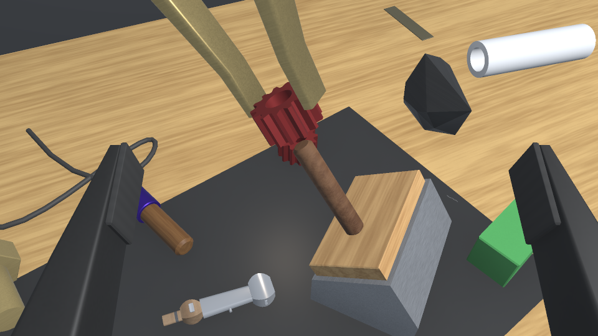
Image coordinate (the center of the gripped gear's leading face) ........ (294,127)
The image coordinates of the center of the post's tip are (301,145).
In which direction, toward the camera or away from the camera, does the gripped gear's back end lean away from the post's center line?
Toward
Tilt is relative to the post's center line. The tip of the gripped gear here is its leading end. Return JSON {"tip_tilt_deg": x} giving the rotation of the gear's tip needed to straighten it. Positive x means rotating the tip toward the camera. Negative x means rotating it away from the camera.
{"tip_tilt_deg": 2}
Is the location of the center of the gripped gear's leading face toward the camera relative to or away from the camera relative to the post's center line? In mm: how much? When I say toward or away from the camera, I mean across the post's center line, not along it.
Away, 0.2 mm
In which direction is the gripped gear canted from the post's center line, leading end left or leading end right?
Left
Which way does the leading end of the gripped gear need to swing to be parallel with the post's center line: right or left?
Right
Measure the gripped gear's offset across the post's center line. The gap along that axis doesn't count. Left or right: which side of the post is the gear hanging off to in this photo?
right
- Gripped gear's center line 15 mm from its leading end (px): (280,103)
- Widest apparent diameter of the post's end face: 16 px
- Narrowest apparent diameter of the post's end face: 7 px
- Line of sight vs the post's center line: 64°
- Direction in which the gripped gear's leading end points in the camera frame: [0.45, 0.74, 0.50]
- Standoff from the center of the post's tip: 10.1 mm
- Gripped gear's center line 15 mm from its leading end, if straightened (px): (279,103)
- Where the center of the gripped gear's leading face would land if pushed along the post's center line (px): (304,142)
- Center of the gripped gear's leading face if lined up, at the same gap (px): (291,129)
